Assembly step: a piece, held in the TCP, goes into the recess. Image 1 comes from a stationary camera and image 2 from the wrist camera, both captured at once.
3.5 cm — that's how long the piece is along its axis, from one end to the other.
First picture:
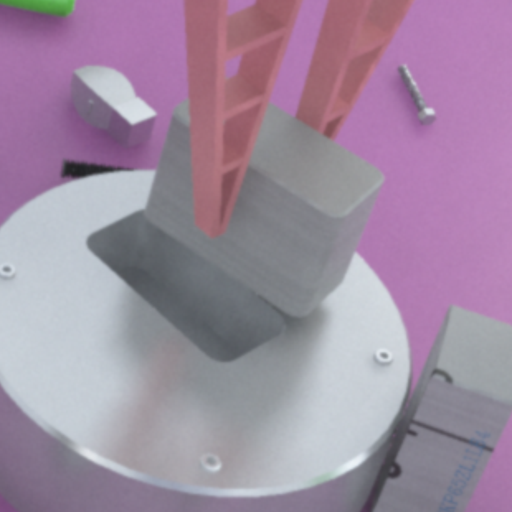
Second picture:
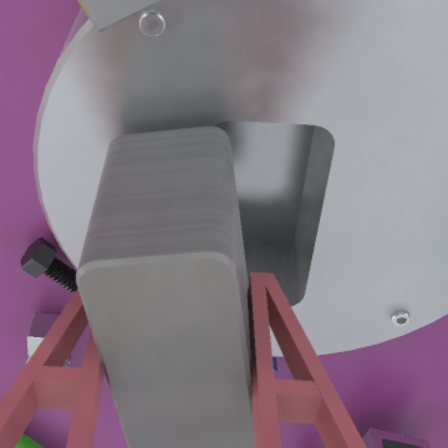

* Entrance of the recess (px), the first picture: (184, 282)
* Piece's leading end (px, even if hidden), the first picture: (242, 246)
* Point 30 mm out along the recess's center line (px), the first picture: (209, 193)
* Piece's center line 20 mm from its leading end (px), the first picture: (262, 188)
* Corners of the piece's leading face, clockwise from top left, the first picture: (141, 216), (190, 177), (344, 277), (297, 321)
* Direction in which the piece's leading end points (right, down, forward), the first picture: [-0.14, 0.73, 0.67]
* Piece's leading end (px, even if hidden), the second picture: (184, 230)
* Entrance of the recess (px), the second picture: (259, 223)
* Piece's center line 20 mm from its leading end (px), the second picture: (180, 303)
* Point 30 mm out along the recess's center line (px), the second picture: (269, 336)
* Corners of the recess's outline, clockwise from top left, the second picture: (206, 119), (338, 126), (301, 308), (194, 302)
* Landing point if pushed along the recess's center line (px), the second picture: (185, 209)
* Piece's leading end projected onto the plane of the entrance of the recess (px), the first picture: (236, 265)
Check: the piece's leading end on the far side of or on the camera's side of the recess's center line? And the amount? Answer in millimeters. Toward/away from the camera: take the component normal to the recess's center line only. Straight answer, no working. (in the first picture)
Far side, 12 mm
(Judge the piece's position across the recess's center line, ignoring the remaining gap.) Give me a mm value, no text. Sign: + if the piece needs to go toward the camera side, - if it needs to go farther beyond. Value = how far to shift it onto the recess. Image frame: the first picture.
12
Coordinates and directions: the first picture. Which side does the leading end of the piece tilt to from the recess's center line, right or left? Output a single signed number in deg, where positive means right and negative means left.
-1
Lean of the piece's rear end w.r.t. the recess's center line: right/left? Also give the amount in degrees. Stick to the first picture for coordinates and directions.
Right, 1°
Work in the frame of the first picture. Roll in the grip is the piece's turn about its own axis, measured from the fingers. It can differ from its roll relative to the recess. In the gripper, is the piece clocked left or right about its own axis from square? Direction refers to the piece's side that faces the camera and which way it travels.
Right
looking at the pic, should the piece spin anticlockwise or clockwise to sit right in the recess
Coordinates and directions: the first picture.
clockwise
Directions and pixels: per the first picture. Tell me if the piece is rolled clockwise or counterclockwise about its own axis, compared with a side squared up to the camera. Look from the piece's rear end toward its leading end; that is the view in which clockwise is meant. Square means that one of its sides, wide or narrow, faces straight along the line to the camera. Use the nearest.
Clockwise
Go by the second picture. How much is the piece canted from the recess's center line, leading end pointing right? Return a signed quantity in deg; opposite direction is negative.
0
